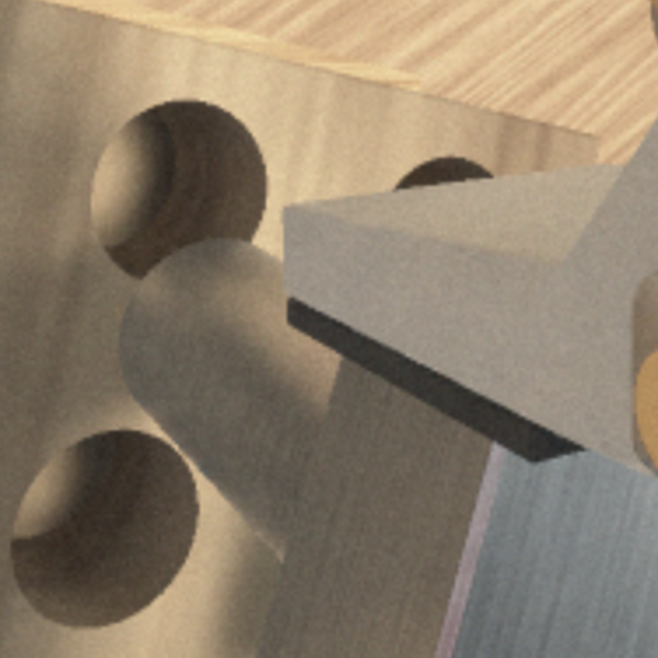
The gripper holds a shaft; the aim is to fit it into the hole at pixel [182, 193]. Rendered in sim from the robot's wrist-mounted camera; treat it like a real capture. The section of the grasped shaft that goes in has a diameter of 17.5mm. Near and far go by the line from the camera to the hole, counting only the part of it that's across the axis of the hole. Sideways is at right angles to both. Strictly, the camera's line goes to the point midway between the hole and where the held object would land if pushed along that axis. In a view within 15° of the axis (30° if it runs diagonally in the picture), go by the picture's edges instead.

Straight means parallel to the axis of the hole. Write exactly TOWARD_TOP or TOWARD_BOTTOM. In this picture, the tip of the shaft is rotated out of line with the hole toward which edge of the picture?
TOWARD_TOP
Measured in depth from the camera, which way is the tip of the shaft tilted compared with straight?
Away from the camera
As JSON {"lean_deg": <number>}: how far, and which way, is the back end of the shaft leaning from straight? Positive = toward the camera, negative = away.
{"lean_deg": 2}
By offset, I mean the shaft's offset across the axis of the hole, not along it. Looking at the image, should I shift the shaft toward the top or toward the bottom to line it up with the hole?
Shift it toward the top of the image.
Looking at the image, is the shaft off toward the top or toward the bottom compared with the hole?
It's off toward the bottom of the image.
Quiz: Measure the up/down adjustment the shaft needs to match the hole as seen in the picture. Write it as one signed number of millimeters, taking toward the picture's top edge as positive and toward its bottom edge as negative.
+10.8 mm
